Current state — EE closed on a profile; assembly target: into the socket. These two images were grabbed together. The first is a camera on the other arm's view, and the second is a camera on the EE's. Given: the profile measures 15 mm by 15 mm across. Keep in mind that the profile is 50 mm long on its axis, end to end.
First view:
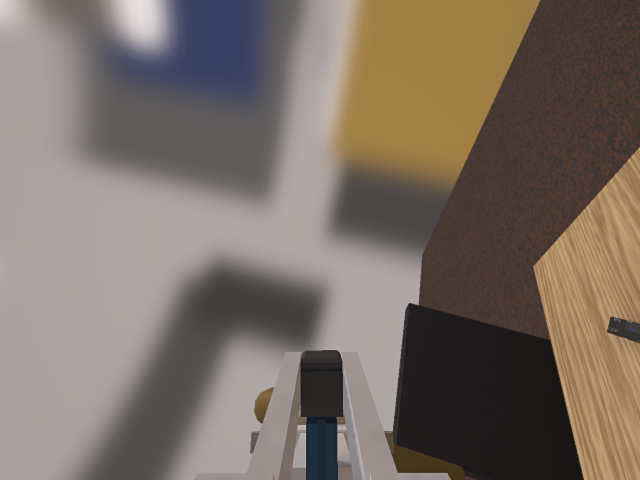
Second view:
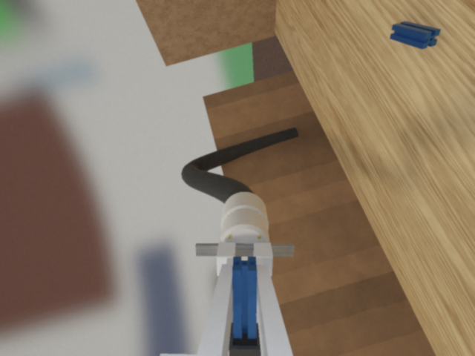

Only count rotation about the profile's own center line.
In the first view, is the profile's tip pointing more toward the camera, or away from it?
toward
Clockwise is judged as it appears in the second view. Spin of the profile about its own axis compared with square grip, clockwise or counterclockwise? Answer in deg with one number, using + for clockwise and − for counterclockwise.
0.0
